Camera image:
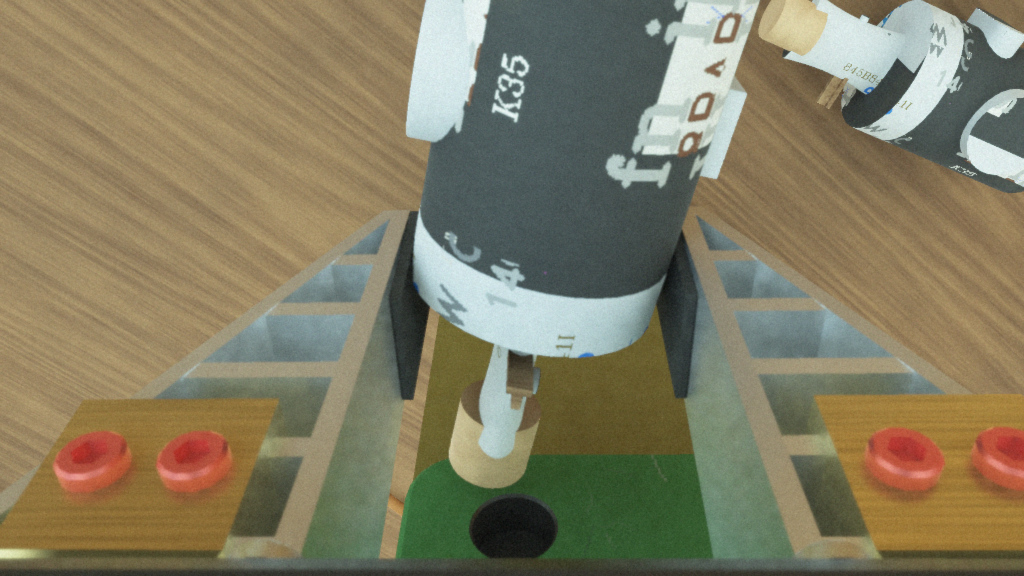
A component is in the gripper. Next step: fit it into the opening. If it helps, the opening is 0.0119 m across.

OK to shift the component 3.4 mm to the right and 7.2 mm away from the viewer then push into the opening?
No. That move goes the wrong way. Swing the component's rear end 13.5° to the left and 2.4° toward the viewer, pivoting on its tip. Shift the component 3.4 mm to the right and 7.2 mm toward the viewer. Then slide it straight in.
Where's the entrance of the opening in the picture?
(513, 526)
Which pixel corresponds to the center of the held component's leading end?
(486, 461)
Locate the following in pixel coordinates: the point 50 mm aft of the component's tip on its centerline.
(567, 143)
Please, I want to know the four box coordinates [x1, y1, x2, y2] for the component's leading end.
[450, 436, 523, 488]
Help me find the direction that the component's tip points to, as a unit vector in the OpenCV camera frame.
[-0.20, 0.84, 0.50]
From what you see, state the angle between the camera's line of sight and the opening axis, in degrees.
40.9°
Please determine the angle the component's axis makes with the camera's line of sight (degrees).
48.7°
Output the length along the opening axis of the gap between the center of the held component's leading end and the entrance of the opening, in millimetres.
6.0 mm
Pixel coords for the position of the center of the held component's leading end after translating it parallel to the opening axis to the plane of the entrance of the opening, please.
(488, 490)
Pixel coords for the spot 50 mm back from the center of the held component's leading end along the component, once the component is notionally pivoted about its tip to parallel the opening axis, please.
(467, 144)
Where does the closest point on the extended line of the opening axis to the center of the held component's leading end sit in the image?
(512, 497)
